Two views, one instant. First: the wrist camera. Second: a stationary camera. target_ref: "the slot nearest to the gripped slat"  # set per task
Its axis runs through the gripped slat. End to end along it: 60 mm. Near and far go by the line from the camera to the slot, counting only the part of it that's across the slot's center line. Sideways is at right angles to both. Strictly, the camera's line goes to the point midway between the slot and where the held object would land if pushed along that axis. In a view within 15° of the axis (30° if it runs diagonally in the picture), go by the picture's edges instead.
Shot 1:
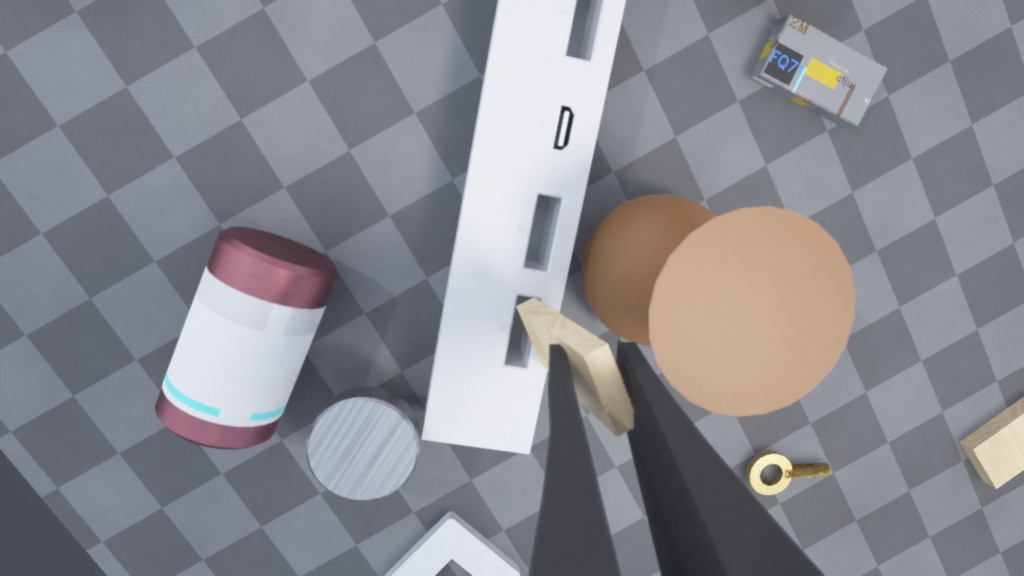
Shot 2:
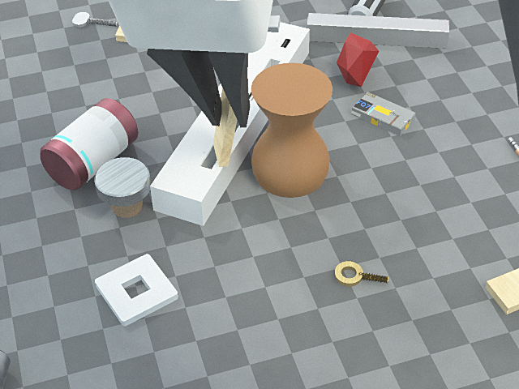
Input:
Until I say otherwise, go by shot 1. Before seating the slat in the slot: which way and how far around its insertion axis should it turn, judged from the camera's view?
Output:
clockwise 34°
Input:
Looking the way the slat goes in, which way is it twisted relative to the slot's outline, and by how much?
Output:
Counterclockwise, 34°
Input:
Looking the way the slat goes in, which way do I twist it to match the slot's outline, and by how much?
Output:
Clockwise, 34°
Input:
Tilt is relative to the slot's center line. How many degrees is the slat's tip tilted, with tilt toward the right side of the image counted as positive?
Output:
-9°
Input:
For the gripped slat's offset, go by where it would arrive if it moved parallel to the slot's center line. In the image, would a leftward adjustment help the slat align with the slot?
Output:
Yes
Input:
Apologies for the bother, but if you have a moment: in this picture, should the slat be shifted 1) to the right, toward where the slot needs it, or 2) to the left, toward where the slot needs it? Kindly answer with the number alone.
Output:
2
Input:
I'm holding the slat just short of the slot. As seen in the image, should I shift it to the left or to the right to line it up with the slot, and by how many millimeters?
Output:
To the left, 4.9 mm
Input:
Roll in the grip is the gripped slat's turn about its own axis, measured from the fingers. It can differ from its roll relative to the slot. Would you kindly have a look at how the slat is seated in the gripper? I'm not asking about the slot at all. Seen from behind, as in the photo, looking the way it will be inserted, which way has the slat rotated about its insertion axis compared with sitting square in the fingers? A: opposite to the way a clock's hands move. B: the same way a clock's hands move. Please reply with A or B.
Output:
A
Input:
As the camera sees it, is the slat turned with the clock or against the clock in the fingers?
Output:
against
